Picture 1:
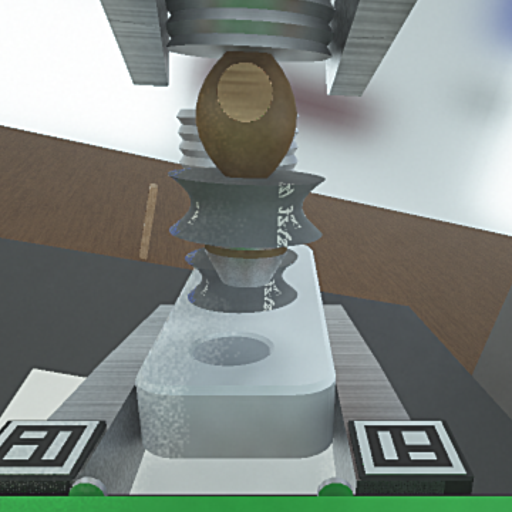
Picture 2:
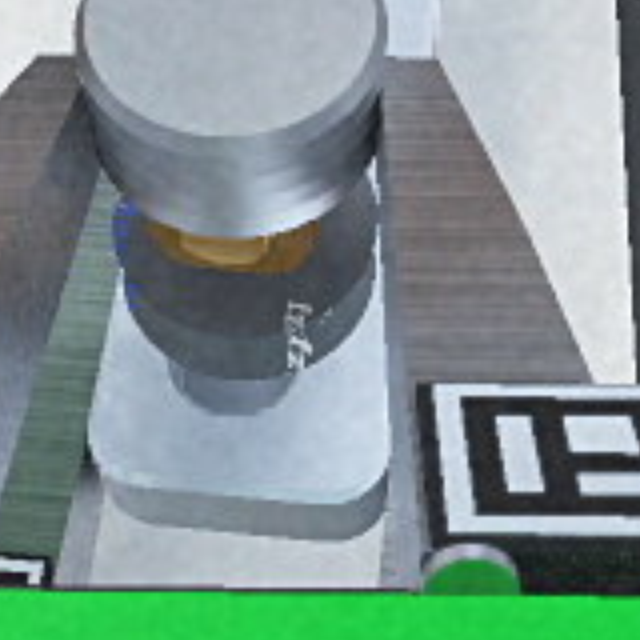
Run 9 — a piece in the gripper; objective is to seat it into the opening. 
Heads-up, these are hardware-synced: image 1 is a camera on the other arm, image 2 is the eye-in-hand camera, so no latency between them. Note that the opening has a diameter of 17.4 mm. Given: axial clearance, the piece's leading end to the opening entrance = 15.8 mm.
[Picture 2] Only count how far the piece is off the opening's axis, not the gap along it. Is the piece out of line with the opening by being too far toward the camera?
Yes

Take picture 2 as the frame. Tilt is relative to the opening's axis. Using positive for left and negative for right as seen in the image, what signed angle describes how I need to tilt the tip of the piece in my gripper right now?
-2.6°

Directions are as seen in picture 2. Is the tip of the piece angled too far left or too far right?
Too far left
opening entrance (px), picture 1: [231, 347]
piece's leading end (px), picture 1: [245, 280]
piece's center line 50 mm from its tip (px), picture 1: [250, 17]
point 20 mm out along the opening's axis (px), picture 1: [228, 261]
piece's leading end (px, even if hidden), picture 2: [252, 305]
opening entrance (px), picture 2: [236, 353]
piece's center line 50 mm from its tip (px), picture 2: [234, 77]
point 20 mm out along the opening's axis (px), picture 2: [222, 284]
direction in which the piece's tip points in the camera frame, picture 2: [0.00, 0.57, 0.82]
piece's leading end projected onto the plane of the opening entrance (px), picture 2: [261, 358]
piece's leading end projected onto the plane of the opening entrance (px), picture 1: [247, 348]
